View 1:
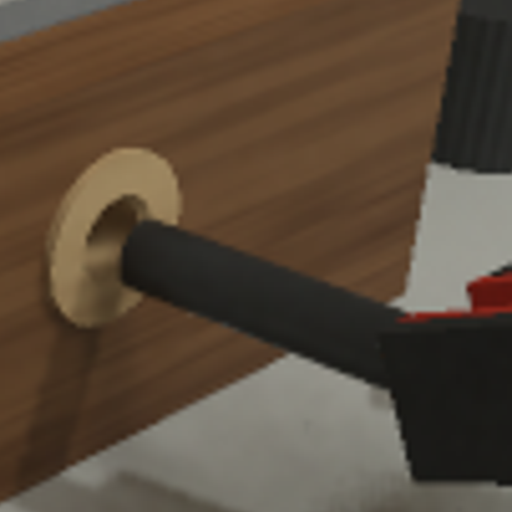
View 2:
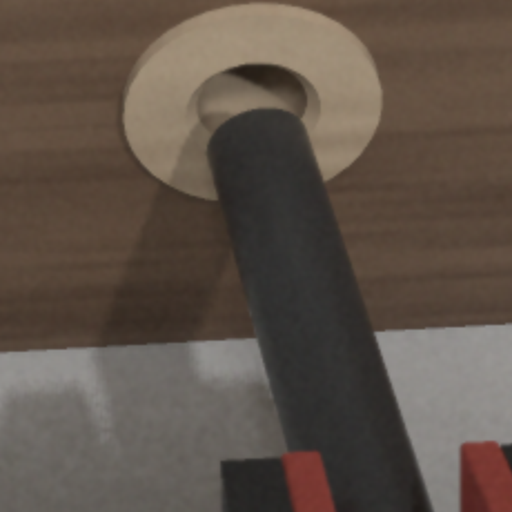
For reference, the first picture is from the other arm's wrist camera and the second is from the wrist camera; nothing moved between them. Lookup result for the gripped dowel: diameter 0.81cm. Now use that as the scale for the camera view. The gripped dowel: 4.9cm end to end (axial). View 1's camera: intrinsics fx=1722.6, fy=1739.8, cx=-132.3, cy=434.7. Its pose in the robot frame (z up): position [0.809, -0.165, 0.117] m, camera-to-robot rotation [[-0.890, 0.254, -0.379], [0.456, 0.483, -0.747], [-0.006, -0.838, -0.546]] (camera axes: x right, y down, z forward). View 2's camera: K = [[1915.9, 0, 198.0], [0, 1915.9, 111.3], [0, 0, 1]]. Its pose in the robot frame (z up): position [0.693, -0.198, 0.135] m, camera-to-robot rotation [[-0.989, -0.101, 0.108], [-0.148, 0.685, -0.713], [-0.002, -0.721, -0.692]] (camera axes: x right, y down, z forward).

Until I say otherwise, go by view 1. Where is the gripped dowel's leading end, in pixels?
(140, 253)
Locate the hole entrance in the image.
(117, 240)
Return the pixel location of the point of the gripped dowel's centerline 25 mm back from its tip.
(340, 329)
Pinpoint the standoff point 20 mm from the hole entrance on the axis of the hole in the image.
(257, 307)
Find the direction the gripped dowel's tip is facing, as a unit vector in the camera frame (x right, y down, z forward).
[-0.73, -0.37, 0.58]
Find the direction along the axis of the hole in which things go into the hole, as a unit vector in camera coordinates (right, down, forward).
[-0.64, -0.42, 0.65]
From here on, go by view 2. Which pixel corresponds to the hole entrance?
(253, 113)
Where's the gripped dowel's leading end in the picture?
(257, 145)
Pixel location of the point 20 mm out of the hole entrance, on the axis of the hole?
(278, 306)
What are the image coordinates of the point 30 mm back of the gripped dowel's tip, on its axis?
(352, 457)
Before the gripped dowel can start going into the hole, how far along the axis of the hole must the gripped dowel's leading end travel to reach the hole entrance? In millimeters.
3.5 mm
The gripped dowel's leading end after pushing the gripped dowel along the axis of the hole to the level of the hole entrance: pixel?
(253, 114)
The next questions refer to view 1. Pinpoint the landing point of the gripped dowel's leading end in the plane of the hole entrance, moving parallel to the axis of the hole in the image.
(117, 242)
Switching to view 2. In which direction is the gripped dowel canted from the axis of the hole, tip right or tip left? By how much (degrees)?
left, 7°
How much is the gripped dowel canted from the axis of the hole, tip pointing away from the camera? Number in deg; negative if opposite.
-1
